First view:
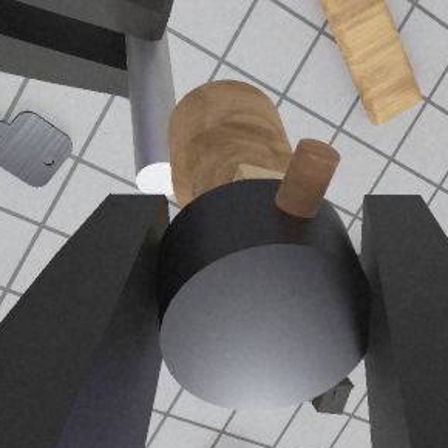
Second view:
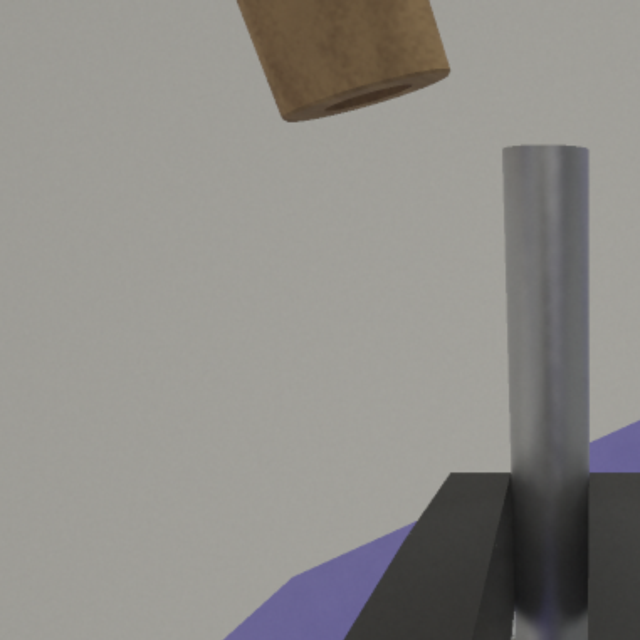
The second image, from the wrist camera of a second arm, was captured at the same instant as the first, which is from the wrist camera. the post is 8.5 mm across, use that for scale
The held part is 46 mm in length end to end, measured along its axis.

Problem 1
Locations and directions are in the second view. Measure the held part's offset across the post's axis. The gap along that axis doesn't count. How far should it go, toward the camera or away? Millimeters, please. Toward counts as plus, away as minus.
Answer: +7 mm
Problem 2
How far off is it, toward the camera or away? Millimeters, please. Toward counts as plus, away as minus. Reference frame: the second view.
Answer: -7 mm
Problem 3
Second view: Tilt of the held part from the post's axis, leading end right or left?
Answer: Right
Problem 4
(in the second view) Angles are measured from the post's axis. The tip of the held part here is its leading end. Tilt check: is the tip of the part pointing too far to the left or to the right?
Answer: right
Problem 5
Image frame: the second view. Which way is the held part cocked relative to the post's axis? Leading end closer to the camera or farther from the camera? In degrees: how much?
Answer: 5° farther
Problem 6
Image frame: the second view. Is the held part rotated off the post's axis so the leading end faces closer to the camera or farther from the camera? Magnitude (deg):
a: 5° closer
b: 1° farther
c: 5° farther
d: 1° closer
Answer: c
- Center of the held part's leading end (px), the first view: (224, 131)
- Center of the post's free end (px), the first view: (161, 180)
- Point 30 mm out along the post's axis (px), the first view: (176, 329)
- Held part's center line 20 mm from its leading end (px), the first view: (240, 200)
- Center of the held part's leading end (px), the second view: (368, 98)
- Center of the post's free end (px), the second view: (545, 149)
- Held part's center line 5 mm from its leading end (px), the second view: (349, 44)
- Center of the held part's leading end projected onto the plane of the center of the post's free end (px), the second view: (372, 154)
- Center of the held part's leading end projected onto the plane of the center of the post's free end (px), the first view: (220, 108)
